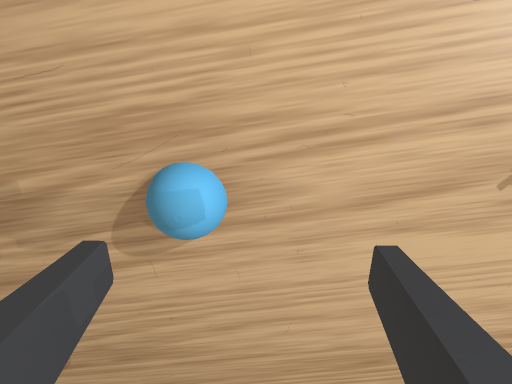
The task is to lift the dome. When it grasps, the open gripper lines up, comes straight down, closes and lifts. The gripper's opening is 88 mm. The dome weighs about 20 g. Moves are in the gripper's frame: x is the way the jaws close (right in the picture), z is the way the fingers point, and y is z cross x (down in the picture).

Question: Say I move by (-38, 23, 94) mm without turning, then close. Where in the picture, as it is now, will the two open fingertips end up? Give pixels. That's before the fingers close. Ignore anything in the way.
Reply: (122, 202) and (260, 204)

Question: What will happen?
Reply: It's held firmly, and lifts cleanly.
